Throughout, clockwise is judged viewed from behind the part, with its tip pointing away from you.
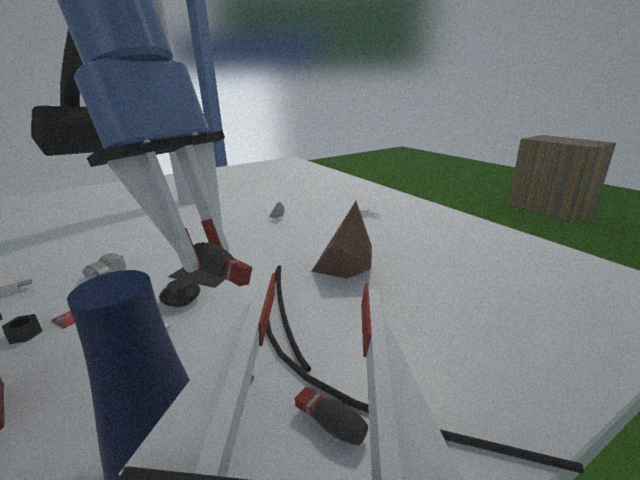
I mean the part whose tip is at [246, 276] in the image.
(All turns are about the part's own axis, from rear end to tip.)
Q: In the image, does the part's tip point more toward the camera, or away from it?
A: Toward
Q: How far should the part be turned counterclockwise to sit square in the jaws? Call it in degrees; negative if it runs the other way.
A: -19
